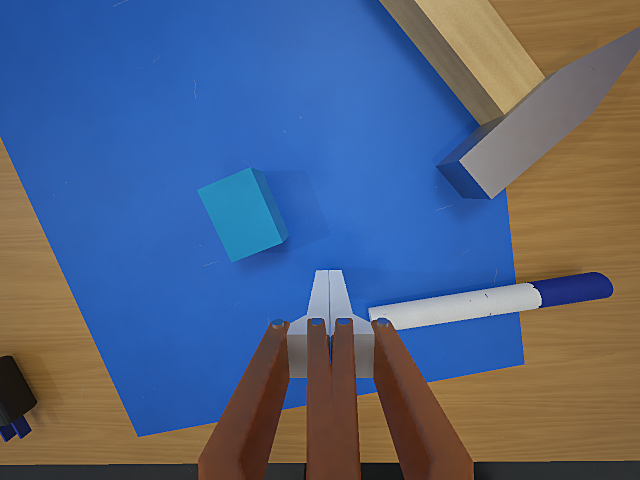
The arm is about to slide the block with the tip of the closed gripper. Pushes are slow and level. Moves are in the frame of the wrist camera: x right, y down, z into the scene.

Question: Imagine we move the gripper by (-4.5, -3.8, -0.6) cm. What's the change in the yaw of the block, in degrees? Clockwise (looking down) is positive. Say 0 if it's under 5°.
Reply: 0

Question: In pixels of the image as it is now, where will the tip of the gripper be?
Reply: (256, 224)

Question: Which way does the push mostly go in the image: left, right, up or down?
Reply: left

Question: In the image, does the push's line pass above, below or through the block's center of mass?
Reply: Through it
